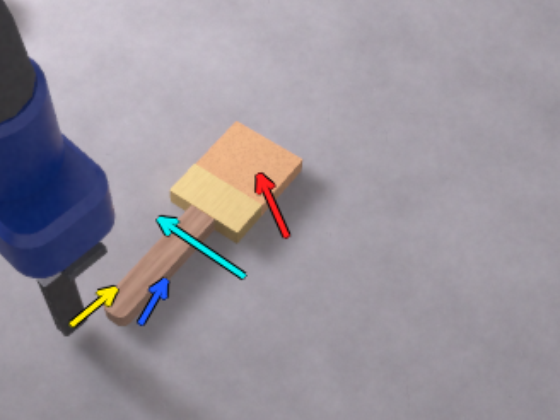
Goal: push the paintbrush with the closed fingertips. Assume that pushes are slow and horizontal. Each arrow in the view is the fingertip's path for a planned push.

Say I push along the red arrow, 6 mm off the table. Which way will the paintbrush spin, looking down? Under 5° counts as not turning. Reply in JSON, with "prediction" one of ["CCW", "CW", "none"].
{"prediction": "CCW"}
